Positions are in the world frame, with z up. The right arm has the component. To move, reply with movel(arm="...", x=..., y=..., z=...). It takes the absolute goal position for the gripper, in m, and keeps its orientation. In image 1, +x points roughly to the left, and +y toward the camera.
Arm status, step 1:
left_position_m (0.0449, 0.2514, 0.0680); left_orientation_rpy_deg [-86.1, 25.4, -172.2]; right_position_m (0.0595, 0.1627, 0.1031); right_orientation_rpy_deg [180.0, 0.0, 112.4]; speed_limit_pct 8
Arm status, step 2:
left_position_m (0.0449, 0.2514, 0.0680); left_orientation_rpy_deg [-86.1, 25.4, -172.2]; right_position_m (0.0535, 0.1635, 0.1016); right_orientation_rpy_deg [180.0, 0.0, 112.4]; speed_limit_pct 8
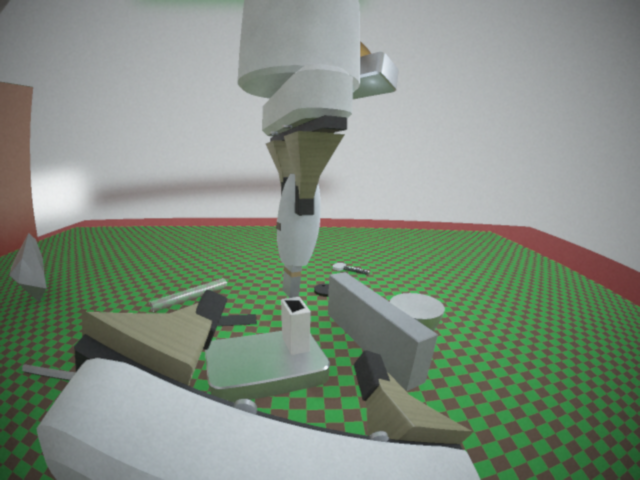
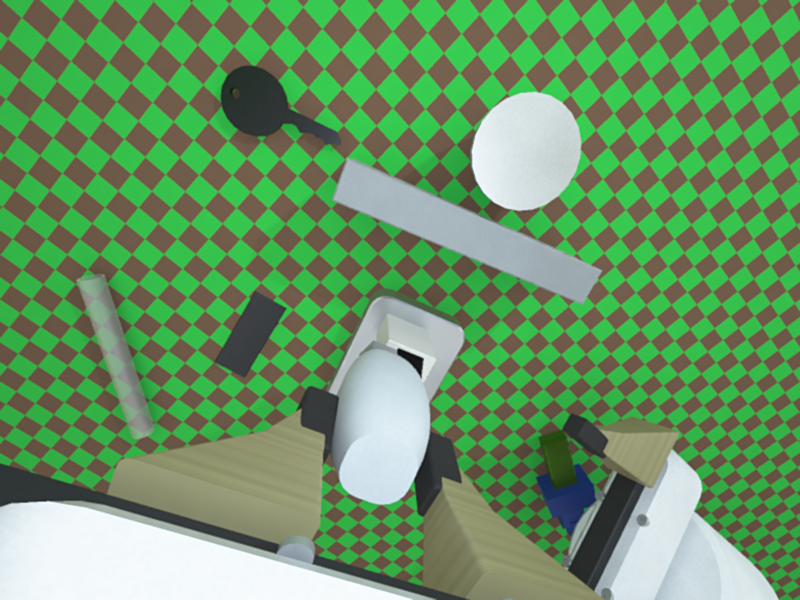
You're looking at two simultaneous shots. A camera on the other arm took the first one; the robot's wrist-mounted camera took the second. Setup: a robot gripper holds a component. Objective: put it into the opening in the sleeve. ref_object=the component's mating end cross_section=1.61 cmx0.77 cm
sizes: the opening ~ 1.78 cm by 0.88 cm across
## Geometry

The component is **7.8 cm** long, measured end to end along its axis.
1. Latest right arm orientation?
[180.0, 0.0, 112.4]
